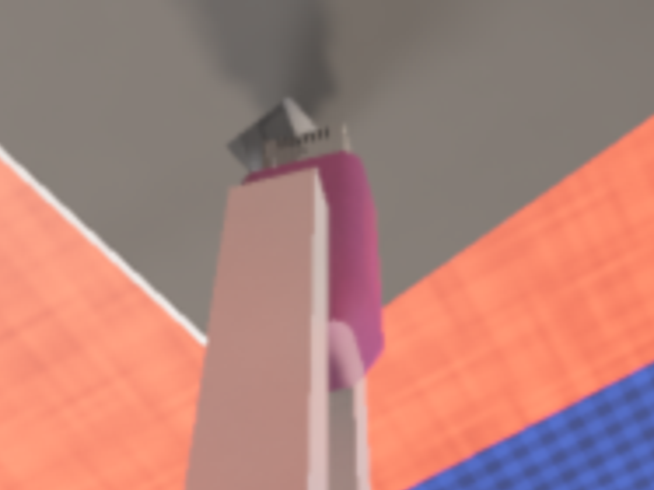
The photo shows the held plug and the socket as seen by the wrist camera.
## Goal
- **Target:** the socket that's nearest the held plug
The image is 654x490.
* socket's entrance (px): (270, 137)
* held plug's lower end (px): (309, 152)
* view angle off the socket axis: 30°
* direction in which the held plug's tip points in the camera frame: [0.02, -0.47, 0.88]
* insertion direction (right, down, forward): [-0.19, -0.54, 0.82]
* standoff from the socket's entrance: 8.9 mm
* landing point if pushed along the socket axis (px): (297, 123)
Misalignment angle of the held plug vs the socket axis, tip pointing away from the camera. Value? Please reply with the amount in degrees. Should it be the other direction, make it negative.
9
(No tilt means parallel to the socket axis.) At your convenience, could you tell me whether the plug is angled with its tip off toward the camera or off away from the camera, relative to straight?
Away
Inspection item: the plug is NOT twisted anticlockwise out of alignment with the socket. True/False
True
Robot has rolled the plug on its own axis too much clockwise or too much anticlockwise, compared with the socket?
clockwise
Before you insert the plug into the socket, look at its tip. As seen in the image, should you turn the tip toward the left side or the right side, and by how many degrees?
The left side, 10 degrees
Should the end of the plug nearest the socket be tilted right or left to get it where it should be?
left
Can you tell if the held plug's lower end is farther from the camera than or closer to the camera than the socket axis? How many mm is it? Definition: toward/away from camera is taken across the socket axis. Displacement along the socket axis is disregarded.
closer, 0.5 mm
